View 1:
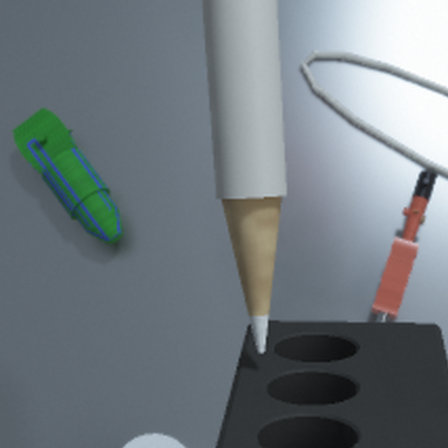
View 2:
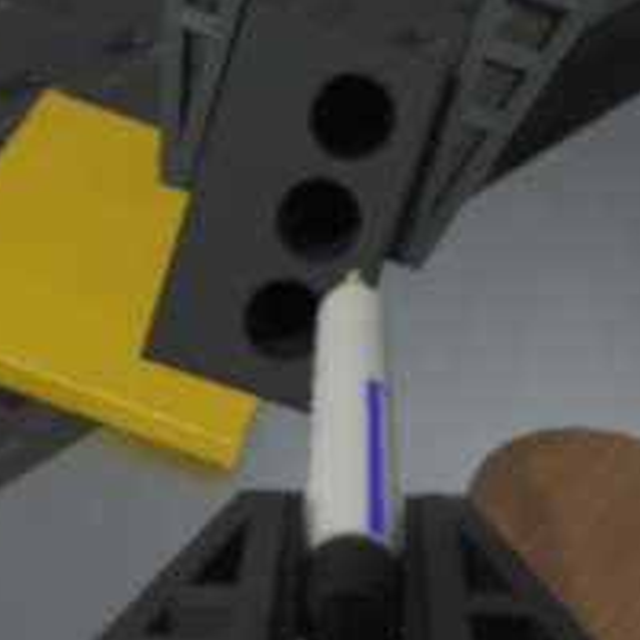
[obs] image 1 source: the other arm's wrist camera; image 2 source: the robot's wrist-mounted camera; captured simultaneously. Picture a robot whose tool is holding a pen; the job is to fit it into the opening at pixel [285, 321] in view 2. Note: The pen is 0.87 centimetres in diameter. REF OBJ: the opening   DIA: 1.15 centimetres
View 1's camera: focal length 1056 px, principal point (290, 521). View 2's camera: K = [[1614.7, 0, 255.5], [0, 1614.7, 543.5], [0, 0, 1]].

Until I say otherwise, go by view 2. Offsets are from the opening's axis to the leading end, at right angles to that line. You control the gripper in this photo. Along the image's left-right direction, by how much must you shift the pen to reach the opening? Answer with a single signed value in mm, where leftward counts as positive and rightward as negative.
+9.3 mm
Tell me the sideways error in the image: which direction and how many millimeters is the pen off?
Right, 9.3 mm
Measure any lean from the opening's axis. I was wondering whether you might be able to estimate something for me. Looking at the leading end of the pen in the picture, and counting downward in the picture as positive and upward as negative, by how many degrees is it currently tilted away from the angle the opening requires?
-11°
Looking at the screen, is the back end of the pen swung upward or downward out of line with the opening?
downward
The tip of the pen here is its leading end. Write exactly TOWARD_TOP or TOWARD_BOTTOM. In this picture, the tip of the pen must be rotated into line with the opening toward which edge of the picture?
TOWARD_BOTTOM
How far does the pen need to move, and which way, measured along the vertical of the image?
6.8 mm toward the bottom
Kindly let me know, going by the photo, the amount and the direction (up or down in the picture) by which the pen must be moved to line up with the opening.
Down, 6.8 mm
